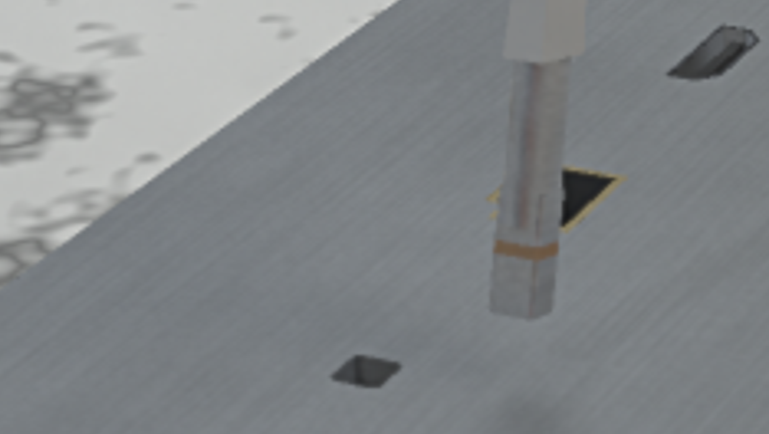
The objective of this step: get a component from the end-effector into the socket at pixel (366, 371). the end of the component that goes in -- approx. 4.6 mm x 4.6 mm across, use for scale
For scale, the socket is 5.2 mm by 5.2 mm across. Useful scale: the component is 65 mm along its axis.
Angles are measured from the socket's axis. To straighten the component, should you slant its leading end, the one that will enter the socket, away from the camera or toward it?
away
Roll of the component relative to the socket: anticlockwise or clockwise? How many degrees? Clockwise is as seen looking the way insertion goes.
Can't tell exactly from this view: probably between 24 deg clockwise and 6 deg anticlockwise. I'd look again from closer, or from another side.
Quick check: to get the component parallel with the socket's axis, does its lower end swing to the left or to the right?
right
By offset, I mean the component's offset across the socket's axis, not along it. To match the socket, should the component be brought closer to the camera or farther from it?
Farther
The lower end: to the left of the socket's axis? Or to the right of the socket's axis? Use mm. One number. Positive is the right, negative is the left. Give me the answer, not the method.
14.0
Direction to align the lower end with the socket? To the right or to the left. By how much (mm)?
left, 14.0 mm
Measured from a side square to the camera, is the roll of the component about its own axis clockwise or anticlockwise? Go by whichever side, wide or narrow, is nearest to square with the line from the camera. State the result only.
clockwise
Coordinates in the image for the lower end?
(520, 312)
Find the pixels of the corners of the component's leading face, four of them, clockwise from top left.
(486, 312), (509, 303), (554, 312), (532, 321)
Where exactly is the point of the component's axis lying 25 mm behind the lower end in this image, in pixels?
(545, 35)
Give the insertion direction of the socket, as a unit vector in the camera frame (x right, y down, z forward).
[0.03, 0.93, 0.38]
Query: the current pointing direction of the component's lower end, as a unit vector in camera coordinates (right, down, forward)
[-0.09, 0.99, 0.13]
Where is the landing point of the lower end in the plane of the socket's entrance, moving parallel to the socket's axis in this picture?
(522, 372)
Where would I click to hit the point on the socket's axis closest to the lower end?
(362, 311)
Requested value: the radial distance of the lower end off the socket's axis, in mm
14.2 mm
